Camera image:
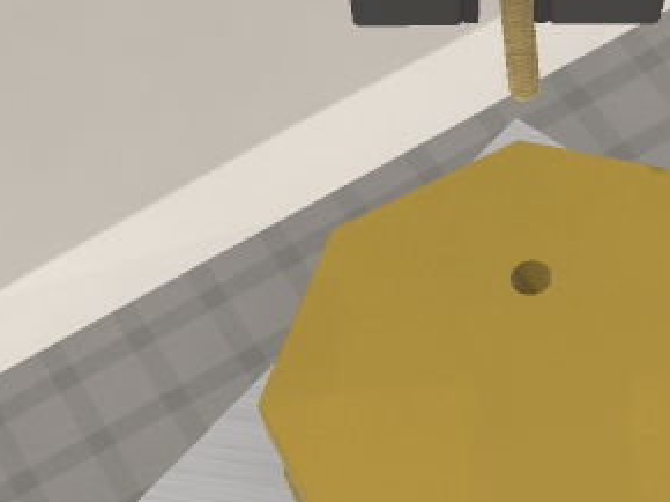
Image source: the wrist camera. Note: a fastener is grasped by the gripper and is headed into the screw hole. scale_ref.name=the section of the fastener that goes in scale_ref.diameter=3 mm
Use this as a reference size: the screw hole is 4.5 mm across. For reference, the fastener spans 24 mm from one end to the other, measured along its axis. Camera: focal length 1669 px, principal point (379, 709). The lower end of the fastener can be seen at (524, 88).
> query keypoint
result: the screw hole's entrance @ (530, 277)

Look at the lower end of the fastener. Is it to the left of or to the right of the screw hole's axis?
Right
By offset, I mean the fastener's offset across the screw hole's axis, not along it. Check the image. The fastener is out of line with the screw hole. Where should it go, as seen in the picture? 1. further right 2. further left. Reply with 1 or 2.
2
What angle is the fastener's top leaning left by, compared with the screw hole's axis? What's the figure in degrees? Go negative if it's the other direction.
0
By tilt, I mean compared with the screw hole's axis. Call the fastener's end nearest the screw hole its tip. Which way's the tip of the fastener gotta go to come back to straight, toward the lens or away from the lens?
Toward
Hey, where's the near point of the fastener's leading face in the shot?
(525, 101)
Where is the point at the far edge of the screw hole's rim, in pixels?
(529, 260)
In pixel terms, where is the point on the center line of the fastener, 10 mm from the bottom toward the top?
(517, 16)
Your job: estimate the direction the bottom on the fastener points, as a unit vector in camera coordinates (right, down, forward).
[0.14, 0.29, 0.95]
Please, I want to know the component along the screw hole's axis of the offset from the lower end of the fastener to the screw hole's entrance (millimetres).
28.8 mm
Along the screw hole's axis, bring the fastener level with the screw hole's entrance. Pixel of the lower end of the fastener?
(540, 273)
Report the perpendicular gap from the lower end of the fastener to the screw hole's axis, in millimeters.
1.2 mm
